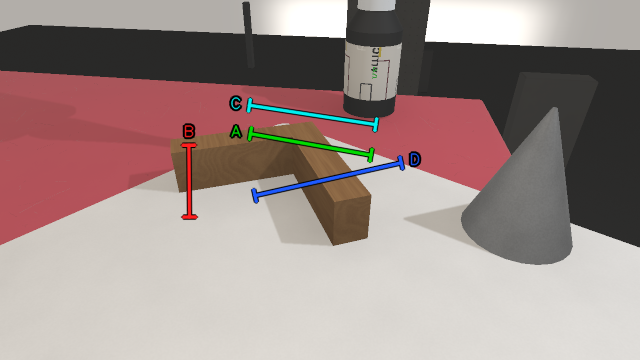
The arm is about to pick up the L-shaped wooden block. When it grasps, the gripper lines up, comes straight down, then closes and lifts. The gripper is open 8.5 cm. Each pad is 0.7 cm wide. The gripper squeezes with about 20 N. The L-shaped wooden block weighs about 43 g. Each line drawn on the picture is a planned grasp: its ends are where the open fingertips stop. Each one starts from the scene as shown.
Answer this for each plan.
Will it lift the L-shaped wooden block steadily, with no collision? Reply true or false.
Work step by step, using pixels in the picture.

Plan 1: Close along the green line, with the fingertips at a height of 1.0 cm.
Open fingertips: (250, 133) and (370, 155)
Way in: clear.
The fingers overlap it by 1.5 cm from their tips.
They meet a corner or a slope.
That's too steep for friction to hold.
Answer: false

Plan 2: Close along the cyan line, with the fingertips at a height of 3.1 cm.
Open fingertips: (249, 105) and (375, 124)
Way in: clear.
Between the pads: nothing. They close 0.5 cm short of it.
Answer: false
